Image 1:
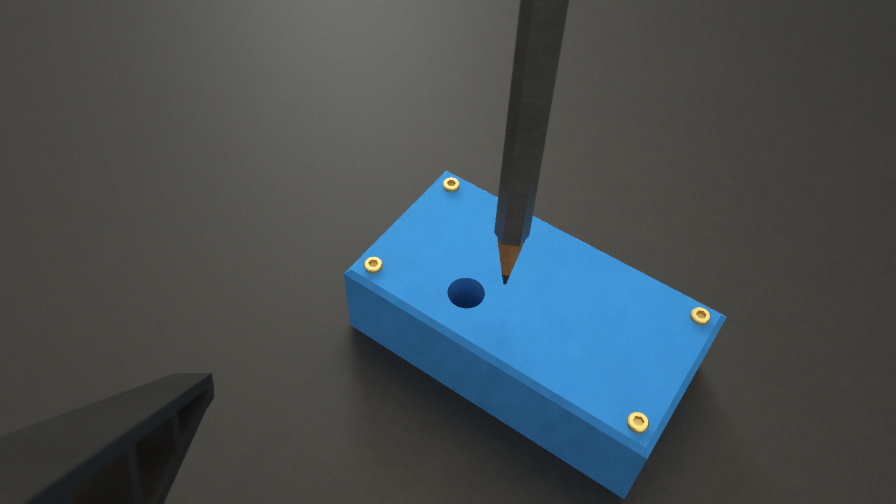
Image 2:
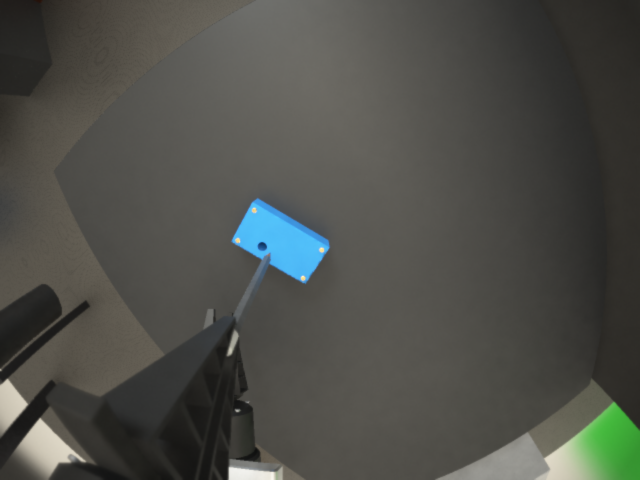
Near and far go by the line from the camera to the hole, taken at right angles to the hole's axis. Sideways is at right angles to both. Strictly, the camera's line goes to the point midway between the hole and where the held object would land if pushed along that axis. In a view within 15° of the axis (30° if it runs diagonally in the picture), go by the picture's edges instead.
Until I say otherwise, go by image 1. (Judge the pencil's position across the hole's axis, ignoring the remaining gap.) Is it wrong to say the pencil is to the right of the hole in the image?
No

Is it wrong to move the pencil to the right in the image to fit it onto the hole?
Yes

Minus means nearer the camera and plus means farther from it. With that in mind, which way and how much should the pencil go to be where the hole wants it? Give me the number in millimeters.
+2.6 mm

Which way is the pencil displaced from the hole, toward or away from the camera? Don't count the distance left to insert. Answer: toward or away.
toward

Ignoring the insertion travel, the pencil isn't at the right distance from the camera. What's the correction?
Move it farther from the camera.
